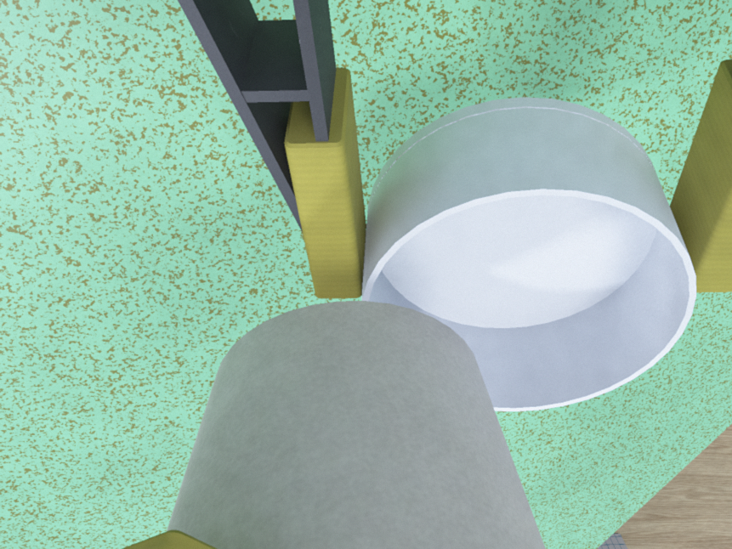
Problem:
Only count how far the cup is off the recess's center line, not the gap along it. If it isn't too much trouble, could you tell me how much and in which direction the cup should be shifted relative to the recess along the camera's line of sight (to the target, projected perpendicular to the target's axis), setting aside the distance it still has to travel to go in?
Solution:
5.6 mm toward the camera
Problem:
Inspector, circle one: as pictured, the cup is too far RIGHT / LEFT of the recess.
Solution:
Left
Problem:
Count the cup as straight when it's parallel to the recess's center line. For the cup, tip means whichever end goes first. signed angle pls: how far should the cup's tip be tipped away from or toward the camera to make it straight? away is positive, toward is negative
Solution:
-2°
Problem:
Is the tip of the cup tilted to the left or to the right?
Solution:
The tip is tilted to the left.
